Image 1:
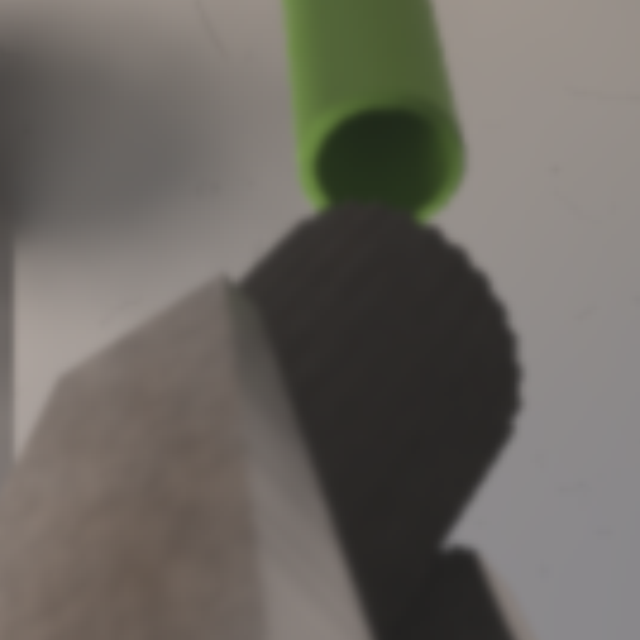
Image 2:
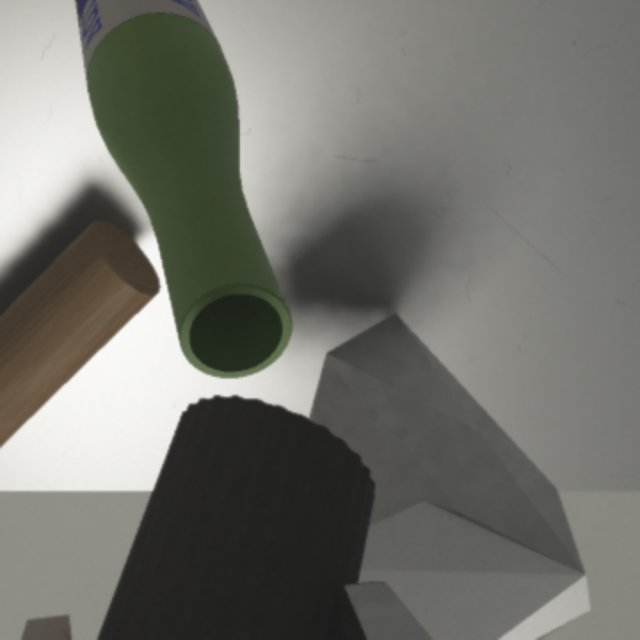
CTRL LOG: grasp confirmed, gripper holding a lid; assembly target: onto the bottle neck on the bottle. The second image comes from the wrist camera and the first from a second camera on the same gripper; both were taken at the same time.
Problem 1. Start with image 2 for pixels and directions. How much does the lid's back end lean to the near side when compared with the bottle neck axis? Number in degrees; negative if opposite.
-10.8
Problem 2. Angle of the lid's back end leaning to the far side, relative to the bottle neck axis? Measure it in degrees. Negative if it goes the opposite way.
10.8
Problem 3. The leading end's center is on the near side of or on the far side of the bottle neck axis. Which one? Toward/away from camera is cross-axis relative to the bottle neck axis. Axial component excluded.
Far side
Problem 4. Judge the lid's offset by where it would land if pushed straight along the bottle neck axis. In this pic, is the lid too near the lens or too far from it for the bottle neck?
Too far
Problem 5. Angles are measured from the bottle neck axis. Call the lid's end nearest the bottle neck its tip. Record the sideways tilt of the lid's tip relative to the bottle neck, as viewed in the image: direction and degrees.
Right, 31.5°
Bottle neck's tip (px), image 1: (382, 165)
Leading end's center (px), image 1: (388, 343)
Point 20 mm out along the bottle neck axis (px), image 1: (424, 430)
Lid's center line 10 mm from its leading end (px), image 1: (309, 441)
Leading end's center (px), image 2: (273, 457)
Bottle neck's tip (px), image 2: (236, 333)
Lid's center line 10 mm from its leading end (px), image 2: (237, 586)
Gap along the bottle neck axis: 13 mm
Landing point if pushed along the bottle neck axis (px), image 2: (239, 346)
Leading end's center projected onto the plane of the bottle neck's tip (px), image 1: (365, 181)
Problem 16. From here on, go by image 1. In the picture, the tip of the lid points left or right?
right
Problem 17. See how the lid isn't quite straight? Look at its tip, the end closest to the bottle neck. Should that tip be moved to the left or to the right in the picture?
Left
